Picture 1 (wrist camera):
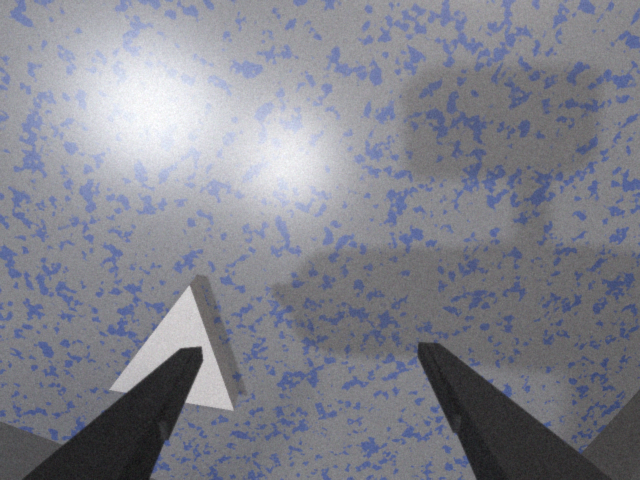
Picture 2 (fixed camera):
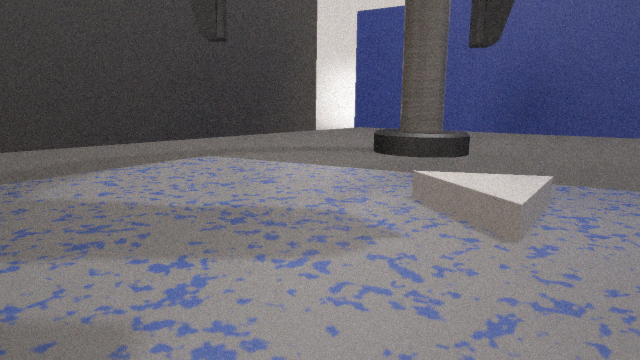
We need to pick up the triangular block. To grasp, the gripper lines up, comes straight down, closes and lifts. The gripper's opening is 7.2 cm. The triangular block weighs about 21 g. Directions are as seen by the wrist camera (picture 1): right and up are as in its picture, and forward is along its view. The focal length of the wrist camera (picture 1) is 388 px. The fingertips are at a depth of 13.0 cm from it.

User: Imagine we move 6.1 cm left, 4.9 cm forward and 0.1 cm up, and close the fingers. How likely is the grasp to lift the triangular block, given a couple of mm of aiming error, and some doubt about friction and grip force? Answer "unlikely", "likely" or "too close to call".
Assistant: too close to call

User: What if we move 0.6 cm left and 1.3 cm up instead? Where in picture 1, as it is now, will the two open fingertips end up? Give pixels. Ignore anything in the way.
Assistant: (185, 315) and (399, 311)

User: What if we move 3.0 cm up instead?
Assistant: (203, 262) and (417, 259)

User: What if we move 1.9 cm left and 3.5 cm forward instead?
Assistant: (182, 329) and (352, 326)

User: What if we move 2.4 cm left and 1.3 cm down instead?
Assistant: (131, 391) and (346, 387)
